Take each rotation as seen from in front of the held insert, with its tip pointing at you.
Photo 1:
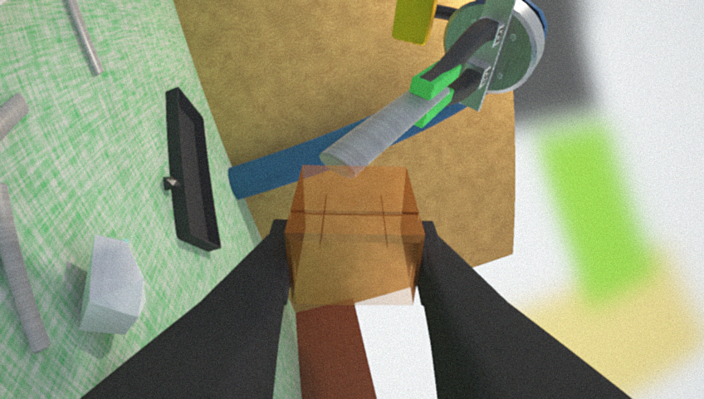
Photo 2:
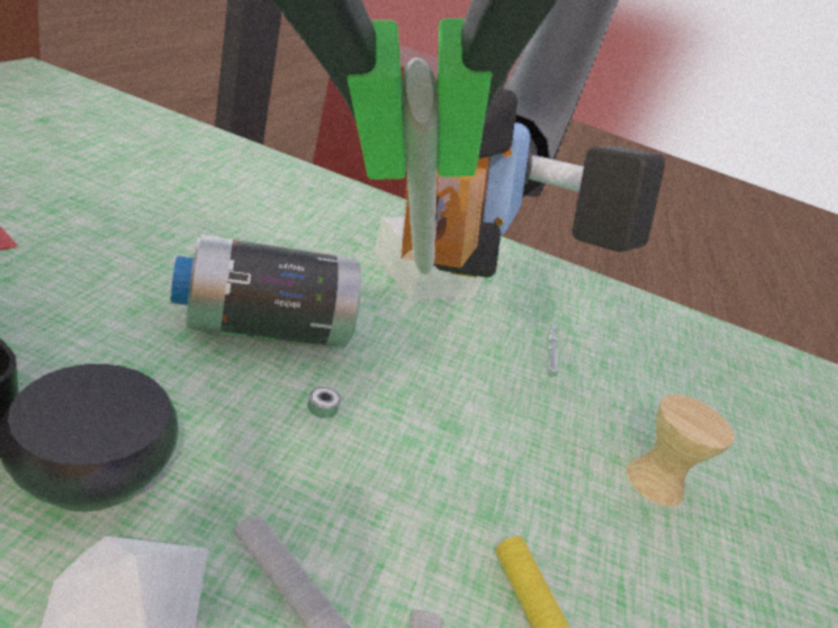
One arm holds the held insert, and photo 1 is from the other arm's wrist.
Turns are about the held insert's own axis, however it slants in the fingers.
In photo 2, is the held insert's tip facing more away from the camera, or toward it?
Away
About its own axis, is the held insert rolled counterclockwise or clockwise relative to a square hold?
Clockwise
